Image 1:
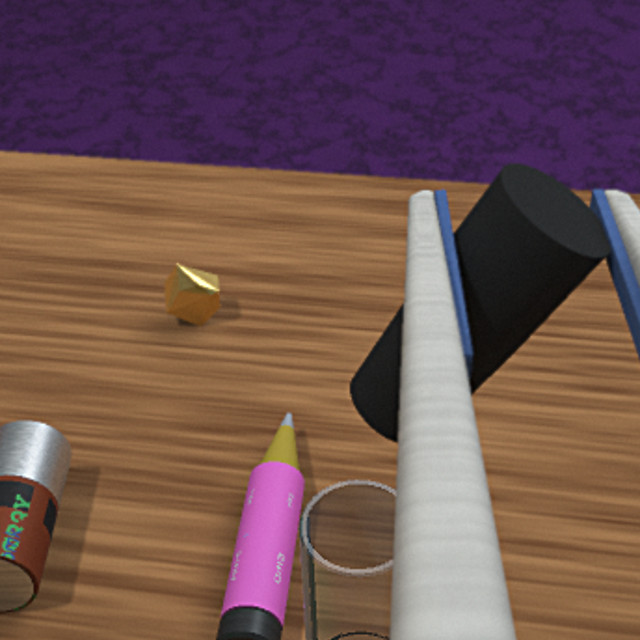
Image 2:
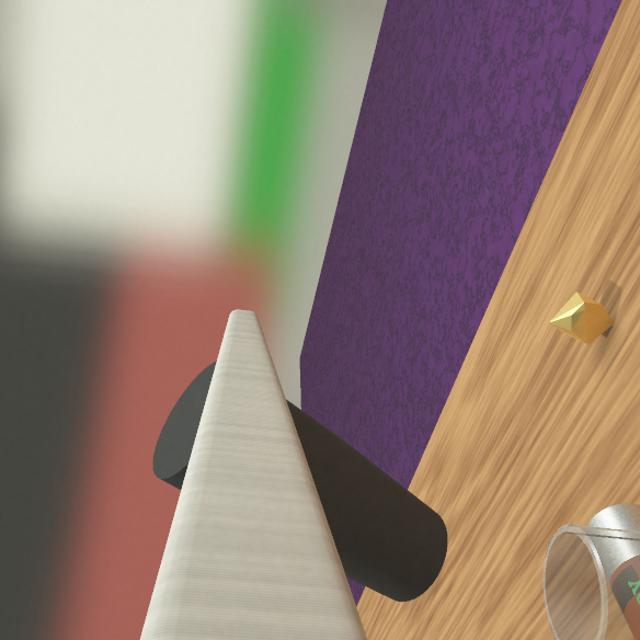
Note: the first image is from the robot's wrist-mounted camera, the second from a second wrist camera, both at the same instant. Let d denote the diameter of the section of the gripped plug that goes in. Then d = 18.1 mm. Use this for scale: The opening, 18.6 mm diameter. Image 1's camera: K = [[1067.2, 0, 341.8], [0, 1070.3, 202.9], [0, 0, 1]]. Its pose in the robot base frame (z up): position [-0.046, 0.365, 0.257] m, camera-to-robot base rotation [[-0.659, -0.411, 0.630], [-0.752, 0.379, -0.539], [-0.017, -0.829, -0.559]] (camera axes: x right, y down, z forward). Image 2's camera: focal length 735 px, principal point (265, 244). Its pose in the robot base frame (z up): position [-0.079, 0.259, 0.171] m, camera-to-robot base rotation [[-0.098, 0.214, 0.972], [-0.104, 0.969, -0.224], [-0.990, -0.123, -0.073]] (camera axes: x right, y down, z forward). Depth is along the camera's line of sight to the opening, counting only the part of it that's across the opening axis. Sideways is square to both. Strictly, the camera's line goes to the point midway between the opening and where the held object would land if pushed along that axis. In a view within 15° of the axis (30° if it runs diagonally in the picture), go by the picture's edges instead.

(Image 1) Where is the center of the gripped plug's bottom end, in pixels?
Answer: (389, 406)
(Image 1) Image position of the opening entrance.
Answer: (358, 524)
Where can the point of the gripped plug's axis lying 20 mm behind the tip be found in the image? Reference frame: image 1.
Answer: (459, 323)
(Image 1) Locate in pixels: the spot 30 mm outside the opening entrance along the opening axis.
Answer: (357, 401)
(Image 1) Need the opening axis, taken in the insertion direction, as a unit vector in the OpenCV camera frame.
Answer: [0.02, 0.83, 0.56]
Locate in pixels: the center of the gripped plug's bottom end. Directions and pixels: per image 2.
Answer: (411, 553)
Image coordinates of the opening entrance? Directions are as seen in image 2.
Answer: (571, 591)
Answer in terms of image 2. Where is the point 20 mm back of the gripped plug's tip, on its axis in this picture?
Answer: (319, 495)
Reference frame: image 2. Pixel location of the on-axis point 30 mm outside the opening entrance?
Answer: (396, 574)
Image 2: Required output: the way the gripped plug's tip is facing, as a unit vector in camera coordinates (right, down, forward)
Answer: [0.77, 0.57, 0.30]
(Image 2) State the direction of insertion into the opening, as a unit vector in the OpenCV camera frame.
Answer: [0.99, 0.12, 0.07]
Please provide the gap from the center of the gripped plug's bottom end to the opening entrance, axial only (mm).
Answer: 28.6 mm
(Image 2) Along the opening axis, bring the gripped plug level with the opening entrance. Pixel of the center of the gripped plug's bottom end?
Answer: (581, 569)
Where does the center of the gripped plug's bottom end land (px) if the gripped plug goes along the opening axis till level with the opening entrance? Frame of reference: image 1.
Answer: (388, 523)
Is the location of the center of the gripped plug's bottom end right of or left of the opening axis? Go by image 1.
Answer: right
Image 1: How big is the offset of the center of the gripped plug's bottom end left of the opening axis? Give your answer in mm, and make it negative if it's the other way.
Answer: -5.3
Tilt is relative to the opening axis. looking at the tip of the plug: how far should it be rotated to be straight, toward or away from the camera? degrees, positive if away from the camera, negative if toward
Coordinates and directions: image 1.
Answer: +2°
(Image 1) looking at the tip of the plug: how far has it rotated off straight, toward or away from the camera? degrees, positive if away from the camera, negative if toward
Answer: -2°
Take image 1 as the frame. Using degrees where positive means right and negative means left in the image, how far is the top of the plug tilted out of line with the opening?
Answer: 32°
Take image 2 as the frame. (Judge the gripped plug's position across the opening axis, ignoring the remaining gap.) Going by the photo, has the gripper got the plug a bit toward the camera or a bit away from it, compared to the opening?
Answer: A bit toward the camera, 4.0 mm.
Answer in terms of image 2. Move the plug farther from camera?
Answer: Yes
